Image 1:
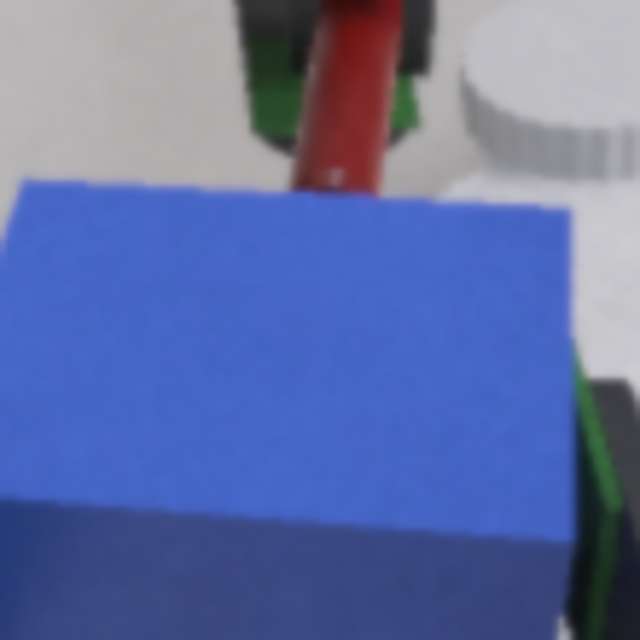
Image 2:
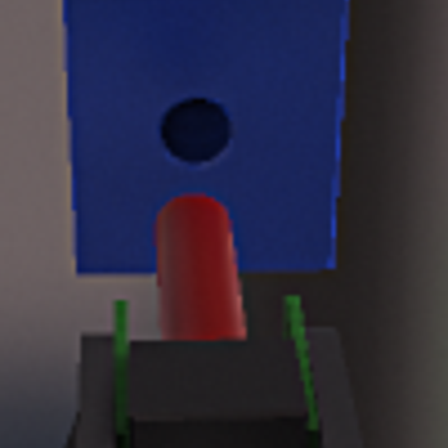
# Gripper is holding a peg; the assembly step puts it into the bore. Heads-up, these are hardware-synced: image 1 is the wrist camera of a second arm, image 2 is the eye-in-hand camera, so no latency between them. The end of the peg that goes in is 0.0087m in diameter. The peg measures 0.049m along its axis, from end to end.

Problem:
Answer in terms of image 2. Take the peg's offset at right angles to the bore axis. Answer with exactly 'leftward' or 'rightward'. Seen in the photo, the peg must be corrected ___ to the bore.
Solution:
rightward
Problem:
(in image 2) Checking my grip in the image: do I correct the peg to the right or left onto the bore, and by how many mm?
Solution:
Right, 1.7 mm
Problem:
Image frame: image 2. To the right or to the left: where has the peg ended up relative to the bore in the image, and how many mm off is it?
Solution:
To the left, 1.7 mm
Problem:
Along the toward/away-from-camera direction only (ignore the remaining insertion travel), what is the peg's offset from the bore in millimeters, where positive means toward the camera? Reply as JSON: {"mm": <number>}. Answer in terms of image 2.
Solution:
{"mm": 0.8}
